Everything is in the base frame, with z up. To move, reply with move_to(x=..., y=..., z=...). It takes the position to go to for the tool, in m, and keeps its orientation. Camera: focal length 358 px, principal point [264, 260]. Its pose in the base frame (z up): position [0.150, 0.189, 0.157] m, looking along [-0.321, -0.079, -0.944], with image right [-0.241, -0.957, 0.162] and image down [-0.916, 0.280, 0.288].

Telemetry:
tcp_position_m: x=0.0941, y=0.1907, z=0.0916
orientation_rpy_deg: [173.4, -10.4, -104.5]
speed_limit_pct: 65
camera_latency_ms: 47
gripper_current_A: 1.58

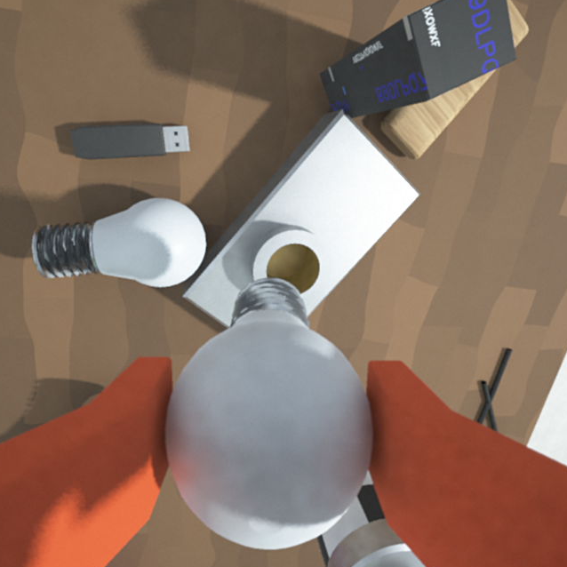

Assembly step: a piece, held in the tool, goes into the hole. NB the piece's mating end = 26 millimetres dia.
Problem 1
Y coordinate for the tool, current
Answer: 0.1907

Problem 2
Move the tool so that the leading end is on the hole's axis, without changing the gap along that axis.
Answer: move_to(x=0.0894, y=0.1723, z=0.0916)

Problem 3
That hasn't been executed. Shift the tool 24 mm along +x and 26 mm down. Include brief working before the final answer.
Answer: Now at x=0.0941, y=0.1907, z=0.0916
Move by x=0.0240, y=0.0000, z=-0.0260
x: 0.0941 + 0.0240 = 0.1181
y: 0.1907 + 0.0000 = 0.1907
z: 0.0916 - 0.0260 = 0.0656
Answer: move_to(x=0.1181, y=0.1907, z=0.0656)
